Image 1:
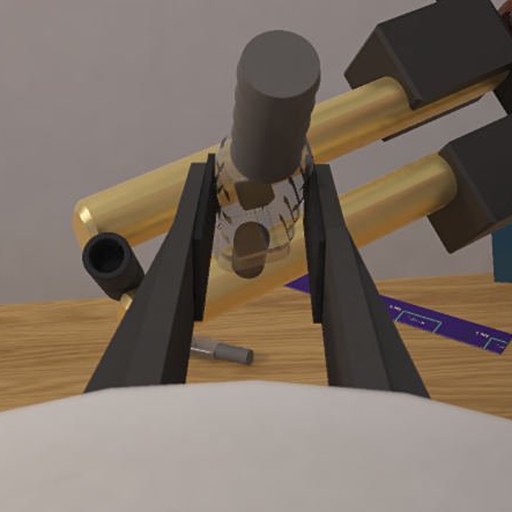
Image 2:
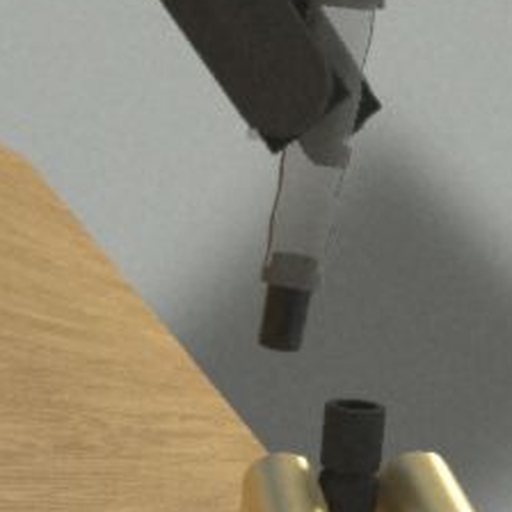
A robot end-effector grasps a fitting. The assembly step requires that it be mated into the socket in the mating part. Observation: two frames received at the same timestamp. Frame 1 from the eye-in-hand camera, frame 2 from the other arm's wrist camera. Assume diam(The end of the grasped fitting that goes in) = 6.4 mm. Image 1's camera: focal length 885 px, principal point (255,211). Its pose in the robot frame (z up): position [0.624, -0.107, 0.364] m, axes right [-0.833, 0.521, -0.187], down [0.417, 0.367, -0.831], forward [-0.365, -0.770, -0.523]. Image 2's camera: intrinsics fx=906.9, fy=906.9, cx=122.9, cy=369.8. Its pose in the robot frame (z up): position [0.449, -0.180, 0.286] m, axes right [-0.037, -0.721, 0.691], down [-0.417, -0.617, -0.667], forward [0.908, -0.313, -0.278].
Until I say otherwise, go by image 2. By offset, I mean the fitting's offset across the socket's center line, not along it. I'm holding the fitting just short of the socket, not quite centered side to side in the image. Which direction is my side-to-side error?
Leftward.

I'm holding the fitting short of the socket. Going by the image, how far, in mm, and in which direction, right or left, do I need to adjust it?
12.4 mm, right

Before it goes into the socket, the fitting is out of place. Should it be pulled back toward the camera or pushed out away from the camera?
Pushed out

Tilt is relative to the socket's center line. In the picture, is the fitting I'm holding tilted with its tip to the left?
Yes

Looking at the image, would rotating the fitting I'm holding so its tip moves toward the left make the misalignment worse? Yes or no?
Yes

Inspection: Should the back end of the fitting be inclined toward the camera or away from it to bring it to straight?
The back end should be inclined 6° away from the camera.

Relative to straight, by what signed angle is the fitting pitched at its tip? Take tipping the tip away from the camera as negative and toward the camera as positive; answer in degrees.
-6°
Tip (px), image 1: (247,263)
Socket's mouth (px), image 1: (106,255)
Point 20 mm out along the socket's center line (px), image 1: (89,230)
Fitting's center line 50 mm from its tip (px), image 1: (268,137)
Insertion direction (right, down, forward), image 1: [0.00, 0.28, 0.96]
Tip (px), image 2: (279,345)
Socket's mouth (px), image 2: (355,404)
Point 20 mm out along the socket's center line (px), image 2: (366,288)
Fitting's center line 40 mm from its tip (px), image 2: (334,51)
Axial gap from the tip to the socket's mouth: 13.5 mm
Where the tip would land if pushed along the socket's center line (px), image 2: (272,436)
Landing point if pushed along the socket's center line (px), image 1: (248,278)

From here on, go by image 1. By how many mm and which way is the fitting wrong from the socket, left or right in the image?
29.3 mm right

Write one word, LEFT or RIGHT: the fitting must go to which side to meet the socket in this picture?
LEFT

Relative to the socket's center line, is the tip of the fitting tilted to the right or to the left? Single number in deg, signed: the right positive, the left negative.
-4

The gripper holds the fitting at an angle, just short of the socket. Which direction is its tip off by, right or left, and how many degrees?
Left, 4 degrees

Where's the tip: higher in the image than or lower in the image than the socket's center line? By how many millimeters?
Lower, 4.8 mm
